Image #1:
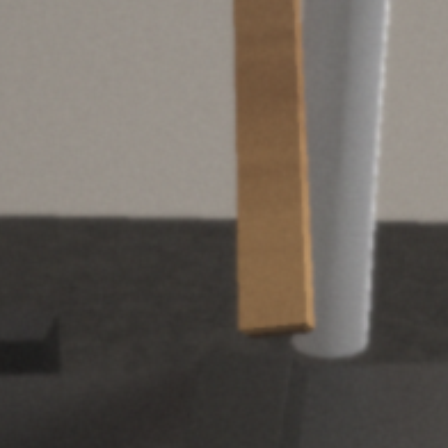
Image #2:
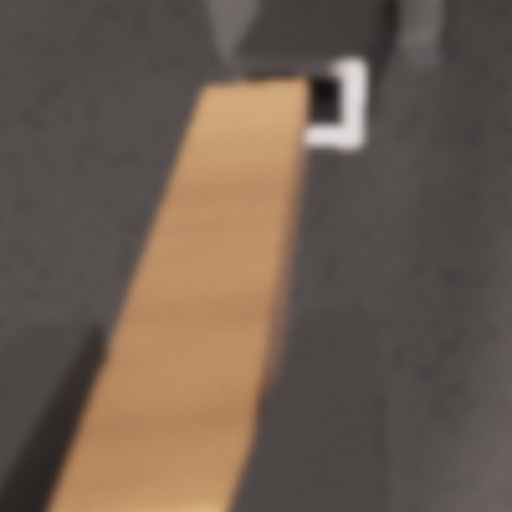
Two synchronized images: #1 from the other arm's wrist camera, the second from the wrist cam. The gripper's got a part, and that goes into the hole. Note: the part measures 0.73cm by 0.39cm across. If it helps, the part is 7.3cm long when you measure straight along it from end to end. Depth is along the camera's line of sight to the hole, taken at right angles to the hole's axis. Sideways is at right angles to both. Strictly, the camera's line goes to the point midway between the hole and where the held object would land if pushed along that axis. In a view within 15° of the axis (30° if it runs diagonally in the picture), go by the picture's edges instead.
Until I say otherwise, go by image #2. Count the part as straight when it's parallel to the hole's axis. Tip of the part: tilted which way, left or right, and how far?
3.3° to the left

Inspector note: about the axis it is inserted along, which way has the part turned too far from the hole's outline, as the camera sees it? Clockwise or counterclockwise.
counterclockwise

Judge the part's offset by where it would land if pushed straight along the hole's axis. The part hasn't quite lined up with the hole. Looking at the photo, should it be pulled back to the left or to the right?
It should be pulled back to the right.

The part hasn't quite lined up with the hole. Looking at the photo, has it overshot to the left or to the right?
It has overshot to the left.

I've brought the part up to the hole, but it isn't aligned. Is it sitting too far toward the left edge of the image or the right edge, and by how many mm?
The left edge, 2.3 mm

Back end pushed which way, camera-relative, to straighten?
Away from the camera.

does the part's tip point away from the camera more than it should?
yes
